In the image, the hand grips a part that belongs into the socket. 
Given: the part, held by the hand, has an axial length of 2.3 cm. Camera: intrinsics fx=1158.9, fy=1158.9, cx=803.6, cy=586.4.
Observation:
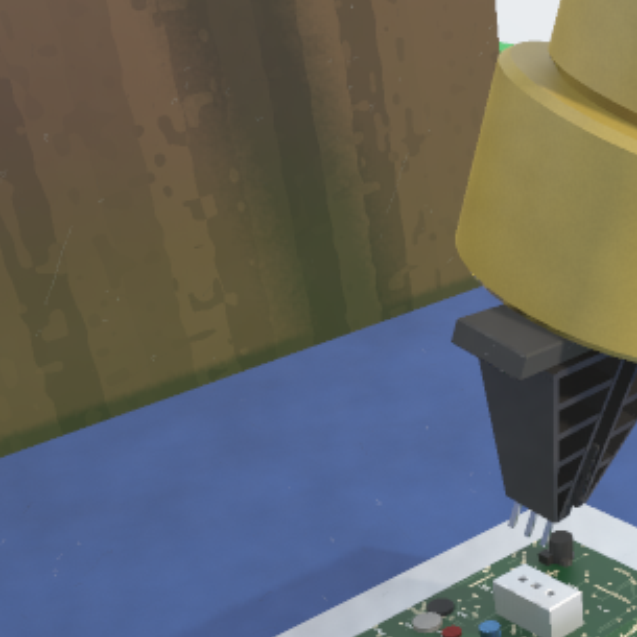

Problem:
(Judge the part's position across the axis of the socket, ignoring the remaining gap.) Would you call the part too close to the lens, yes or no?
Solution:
No

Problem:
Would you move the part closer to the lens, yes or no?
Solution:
Yes

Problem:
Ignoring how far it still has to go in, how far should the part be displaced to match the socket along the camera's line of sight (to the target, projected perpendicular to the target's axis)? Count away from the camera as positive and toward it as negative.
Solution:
-9 mm

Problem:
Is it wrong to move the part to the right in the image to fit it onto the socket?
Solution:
No

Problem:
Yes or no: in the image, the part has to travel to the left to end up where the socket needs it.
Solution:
No

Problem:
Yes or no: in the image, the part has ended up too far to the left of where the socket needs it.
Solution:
Yes

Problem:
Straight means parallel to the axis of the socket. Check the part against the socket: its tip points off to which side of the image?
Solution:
Left

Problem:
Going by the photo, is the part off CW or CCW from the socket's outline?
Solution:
It's off 14° CCW.

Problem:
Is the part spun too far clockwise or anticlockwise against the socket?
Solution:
anticlockwise

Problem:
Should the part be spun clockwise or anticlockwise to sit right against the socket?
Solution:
clockwise
